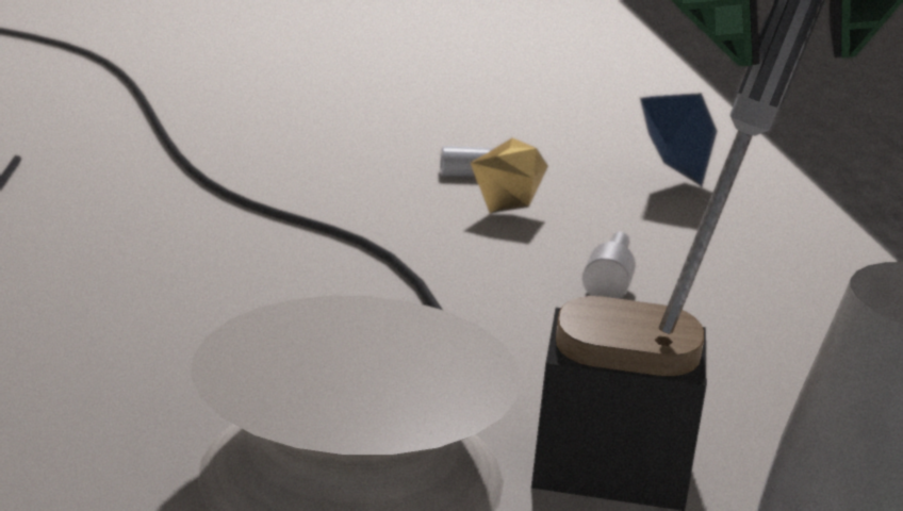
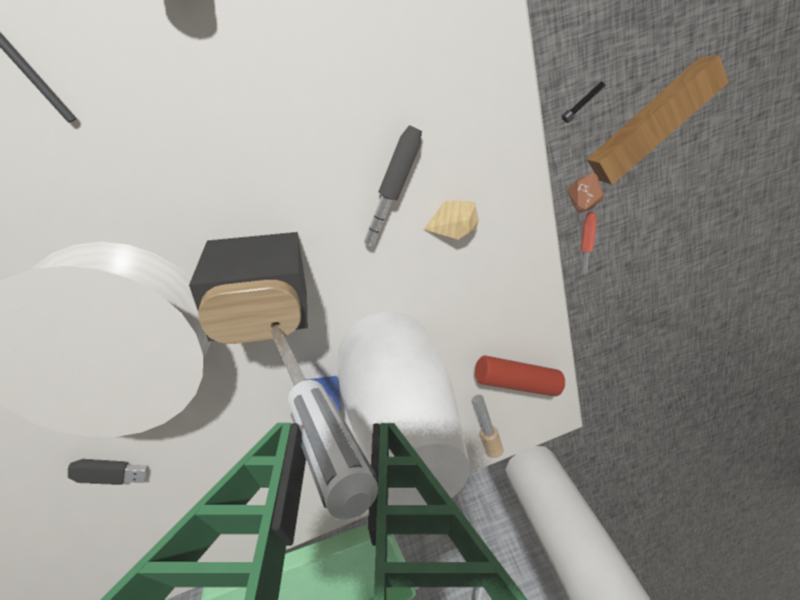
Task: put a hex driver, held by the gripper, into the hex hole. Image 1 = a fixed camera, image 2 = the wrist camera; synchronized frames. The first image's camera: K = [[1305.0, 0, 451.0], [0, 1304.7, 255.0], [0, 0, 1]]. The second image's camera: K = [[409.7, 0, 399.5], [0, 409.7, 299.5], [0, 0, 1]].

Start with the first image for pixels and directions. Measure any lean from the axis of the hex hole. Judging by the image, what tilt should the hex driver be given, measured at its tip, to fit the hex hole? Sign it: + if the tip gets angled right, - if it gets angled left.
12°
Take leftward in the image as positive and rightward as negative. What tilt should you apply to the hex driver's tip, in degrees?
-12°
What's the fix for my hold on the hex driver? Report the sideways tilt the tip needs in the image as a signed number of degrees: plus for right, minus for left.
12°
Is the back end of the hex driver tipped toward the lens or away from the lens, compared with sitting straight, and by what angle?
Away from the lens, 16°
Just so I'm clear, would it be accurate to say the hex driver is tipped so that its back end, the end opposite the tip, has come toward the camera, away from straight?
No
